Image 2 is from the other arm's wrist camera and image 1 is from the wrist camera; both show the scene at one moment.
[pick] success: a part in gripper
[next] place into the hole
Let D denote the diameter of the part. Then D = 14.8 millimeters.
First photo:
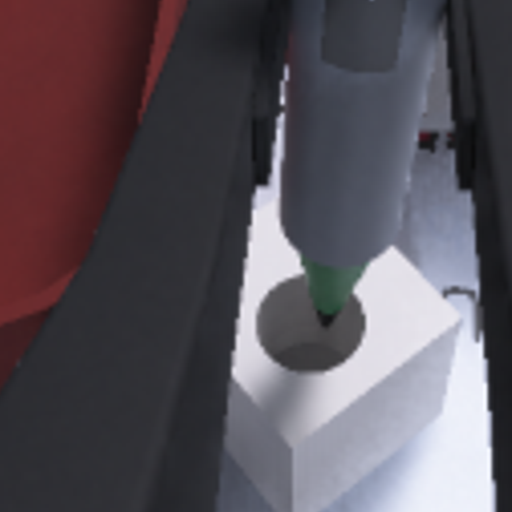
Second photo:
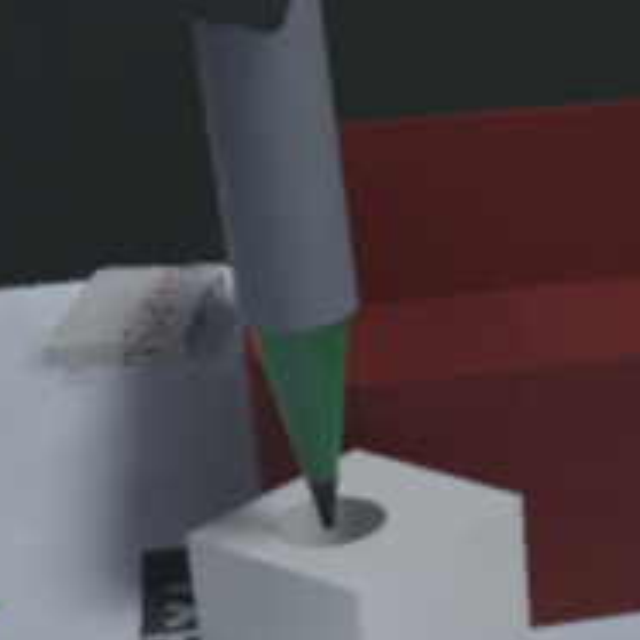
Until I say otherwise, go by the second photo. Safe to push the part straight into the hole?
No. Swing the part's upper end 2° away from the viewer, pivoting on its leading end. Shift the part 2 mm away from the viewer. Then push it straight in.
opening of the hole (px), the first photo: [310, 322]
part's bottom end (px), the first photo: [325, 323]
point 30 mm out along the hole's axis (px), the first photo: [312, 210]
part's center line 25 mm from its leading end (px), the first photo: [336, 238]
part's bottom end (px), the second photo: [328, 527]
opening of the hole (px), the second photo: [328, 521]
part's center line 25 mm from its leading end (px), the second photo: [304, 355]
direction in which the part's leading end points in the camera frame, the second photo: [0.04, 0.91, 0.40]
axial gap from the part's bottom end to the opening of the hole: 0 mm
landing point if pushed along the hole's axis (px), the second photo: [329, 528]
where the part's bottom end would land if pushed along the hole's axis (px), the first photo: [325, 324]
